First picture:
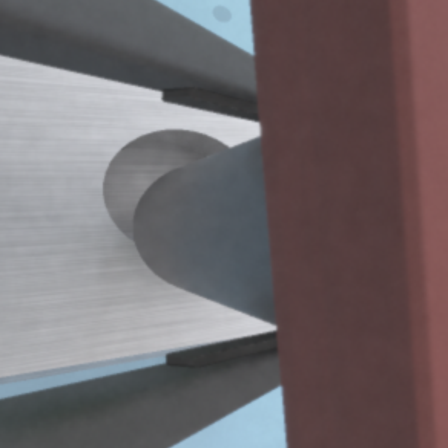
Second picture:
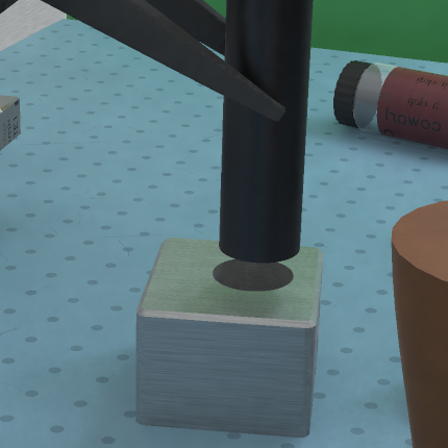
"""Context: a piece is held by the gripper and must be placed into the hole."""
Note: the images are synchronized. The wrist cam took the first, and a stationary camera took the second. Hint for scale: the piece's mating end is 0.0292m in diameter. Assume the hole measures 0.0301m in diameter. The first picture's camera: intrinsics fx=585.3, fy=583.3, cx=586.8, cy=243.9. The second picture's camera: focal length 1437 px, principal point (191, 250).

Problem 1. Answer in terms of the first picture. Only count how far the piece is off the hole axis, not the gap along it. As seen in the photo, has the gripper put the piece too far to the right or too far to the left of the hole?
It has put it too far to the right.
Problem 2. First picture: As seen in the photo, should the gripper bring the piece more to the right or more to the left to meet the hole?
It should bring it more to the left.
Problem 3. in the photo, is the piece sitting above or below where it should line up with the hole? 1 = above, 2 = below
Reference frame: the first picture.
2
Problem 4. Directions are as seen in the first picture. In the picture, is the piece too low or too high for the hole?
It's too low in the picture.
